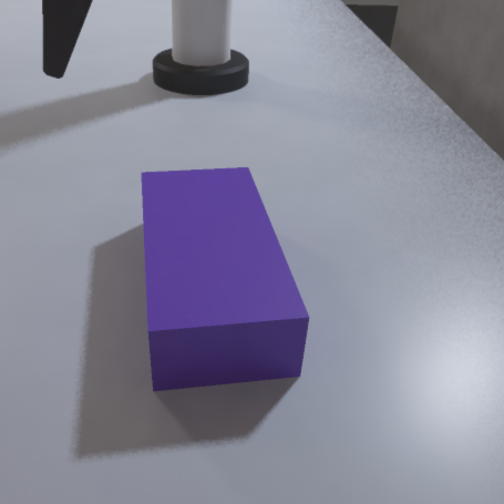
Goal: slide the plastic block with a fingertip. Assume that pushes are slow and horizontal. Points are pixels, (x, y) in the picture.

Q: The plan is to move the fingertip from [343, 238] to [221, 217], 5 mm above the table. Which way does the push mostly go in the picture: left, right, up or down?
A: left

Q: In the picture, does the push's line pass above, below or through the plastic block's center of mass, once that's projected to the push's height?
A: Above it

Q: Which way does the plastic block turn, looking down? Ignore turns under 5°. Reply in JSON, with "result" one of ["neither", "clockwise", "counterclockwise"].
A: {"result": "counterclockwise"}
